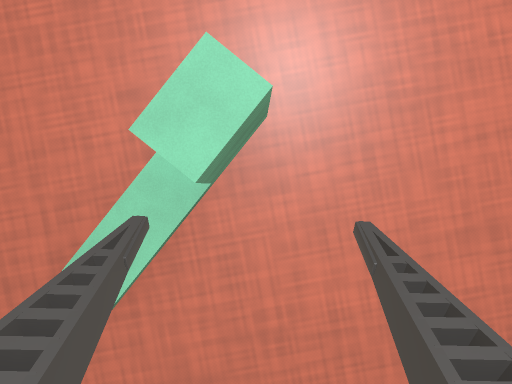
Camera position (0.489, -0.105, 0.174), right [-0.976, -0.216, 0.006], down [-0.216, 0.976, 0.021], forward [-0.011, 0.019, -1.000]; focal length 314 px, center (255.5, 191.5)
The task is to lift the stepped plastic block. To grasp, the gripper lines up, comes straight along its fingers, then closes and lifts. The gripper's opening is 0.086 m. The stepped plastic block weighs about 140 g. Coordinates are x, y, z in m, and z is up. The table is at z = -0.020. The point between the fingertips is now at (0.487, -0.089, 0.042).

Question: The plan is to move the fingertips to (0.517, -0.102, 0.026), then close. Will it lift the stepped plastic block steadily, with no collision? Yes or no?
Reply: No

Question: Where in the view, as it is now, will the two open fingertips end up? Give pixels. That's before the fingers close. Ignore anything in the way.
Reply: (103, 176) and (286, 180)

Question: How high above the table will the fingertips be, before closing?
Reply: 0.046 m
